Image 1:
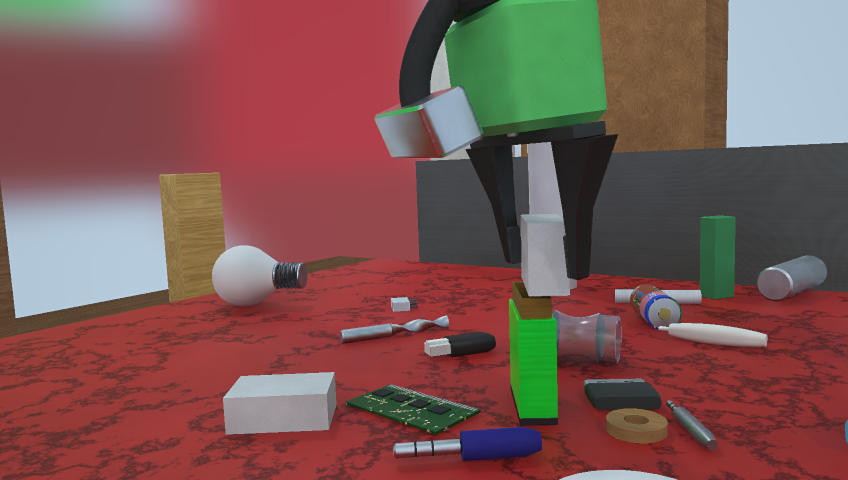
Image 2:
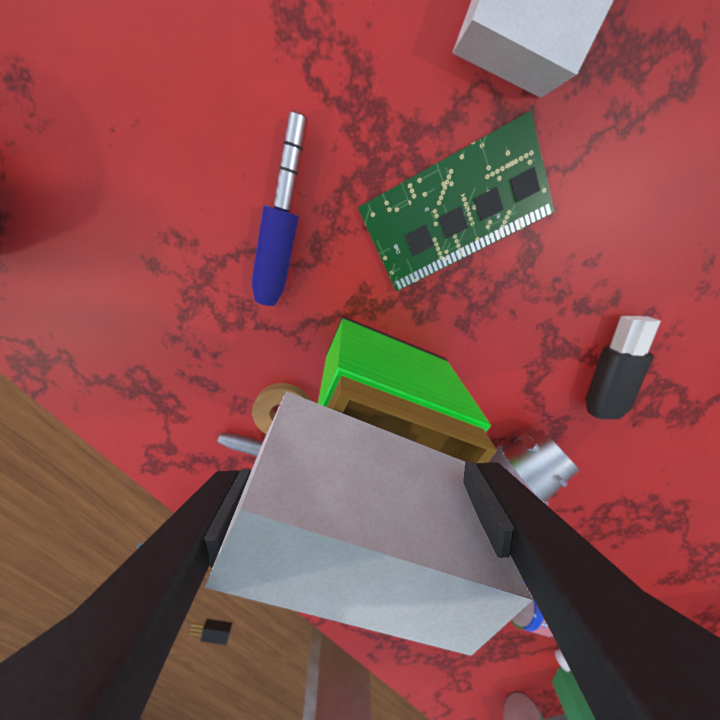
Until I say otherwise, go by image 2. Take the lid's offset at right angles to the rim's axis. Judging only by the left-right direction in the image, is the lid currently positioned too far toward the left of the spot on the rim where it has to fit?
Yes
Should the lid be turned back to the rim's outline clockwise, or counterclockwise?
counterclockwise
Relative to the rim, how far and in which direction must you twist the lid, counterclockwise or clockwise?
Twist it 2° counterclockwise.
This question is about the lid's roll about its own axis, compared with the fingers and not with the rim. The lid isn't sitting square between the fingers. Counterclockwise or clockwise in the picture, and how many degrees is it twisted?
Clockwise, 27°
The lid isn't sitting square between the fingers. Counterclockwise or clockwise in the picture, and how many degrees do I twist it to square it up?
Counterclockwise, 27°
